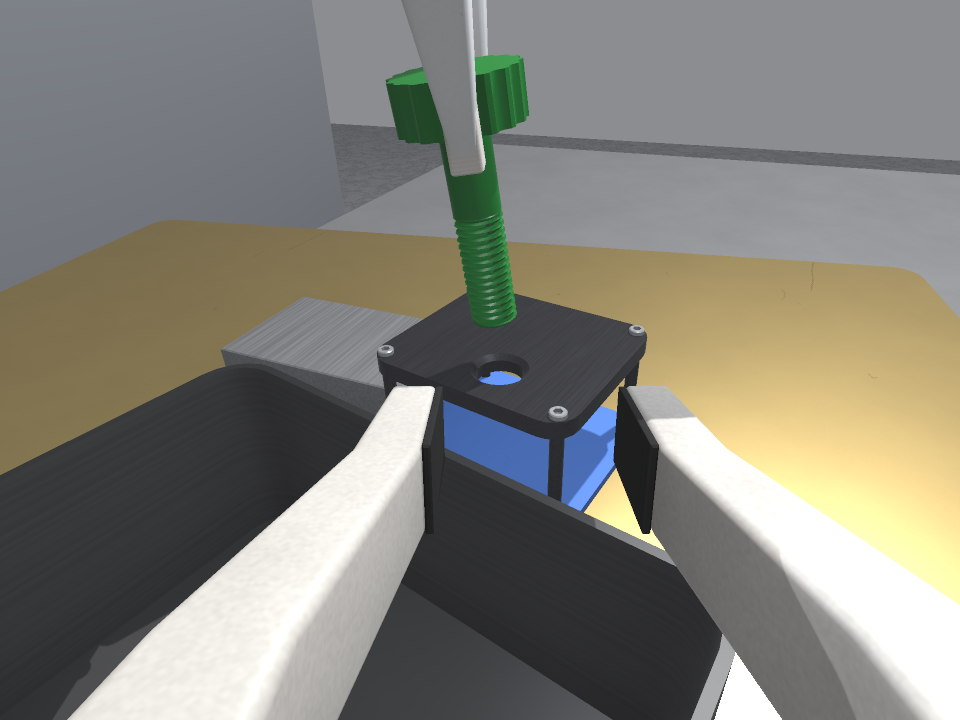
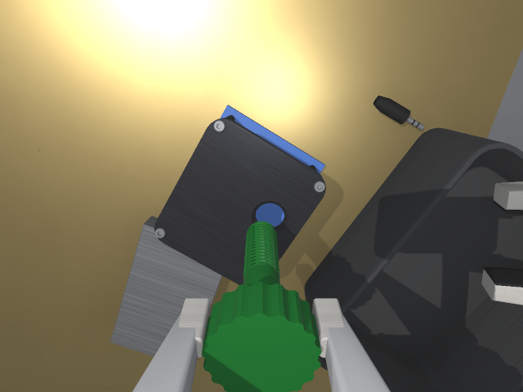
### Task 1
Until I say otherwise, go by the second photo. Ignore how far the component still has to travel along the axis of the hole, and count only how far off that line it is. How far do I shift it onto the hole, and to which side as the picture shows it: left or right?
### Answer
4 mm to the right

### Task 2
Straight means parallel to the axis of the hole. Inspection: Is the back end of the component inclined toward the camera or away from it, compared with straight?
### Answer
The back end is inclined 7° away from the camera.

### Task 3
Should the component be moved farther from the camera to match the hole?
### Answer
No

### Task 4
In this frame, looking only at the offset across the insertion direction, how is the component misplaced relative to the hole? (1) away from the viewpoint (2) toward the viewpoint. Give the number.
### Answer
1

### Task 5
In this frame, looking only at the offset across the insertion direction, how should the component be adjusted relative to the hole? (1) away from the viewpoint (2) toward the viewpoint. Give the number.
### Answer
2

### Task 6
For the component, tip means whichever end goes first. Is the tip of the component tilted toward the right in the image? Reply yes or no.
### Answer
no

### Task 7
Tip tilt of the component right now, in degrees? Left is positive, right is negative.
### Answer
+3°

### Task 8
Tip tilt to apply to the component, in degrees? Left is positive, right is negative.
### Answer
-3°
